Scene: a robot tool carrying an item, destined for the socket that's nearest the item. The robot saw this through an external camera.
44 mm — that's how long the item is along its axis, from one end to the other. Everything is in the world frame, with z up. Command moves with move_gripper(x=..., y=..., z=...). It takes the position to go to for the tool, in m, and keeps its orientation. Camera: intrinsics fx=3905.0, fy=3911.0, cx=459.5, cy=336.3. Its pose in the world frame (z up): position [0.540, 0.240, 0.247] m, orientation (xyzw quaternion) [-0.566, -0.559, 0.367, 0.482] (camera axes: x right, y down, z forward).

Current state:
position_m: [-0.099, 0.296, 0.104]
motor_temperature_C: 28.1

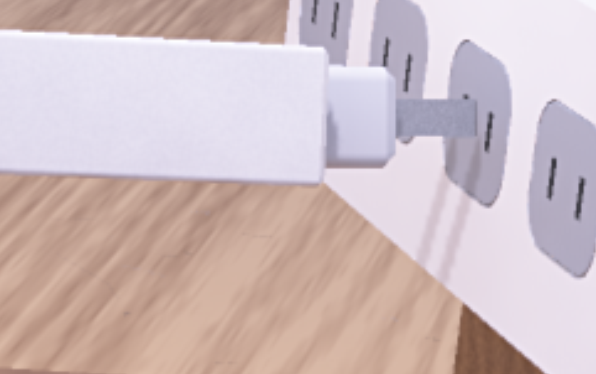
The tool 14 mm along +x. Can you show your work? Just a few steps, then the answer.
Now at [-0.099, 0.296, 0.104]
Move by [0.014, 0.000, 0.000]
x: -0.099 + 0.014 = -0.085
y: 0.296 + 0.000 = 0.296
z: 0.104 + 0.000 = 0.104
=> move_gripper(x=-0.085, y=0.296, z=0.104)
